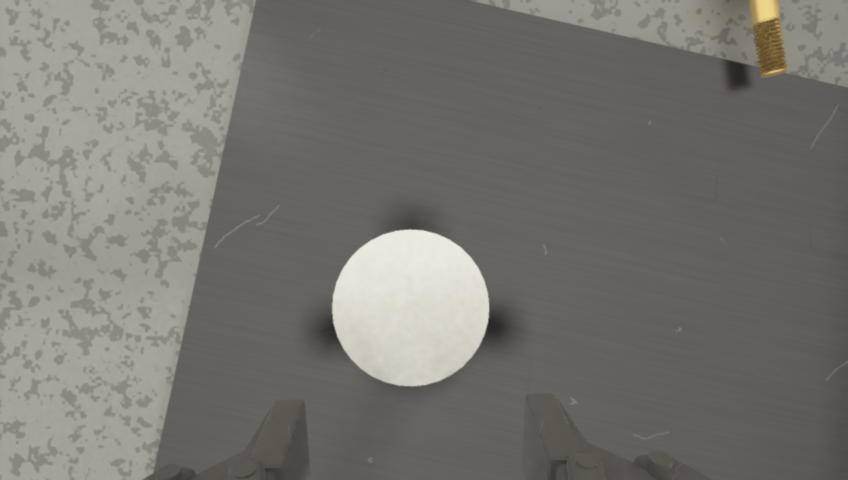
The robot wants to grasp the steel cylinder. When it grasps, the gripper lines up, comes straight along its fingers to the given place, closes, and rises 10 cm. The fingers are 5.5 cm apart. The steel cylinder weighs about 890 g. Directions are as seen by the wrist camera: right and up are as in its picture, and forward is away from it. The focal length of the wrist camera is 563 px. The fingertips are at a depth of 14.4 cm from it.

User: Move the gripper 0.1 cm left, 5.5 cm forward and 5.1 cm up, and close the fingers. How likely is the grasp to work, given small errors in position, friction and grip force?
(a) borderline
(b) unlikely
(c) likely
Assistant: a
